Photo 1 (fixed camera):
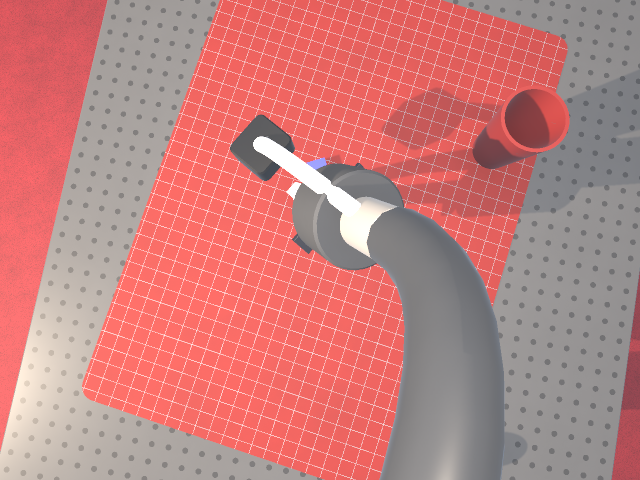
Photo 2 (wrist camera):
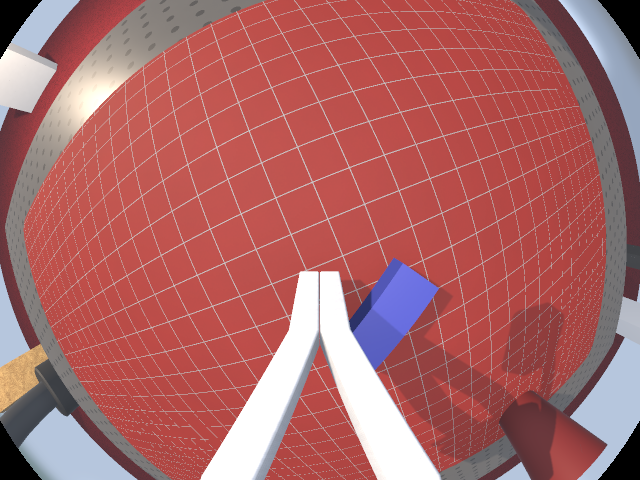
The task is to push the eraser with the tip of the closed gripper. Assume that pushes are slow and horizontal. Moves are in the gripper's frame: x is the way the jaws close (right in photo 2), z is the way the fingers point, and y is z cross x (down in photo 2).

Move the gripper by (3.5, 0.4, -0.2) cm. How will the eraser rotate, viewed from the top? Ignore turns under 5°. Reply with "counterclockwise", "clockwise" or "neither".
clockwise

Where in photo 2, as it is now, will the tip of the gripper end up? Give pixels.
(401, 288)

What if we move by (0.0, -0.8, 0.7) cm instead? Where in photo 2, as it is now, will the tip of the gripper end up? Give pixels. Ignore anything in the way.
(319, 255)

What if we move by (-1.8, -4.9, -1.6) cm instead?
(240, 181)
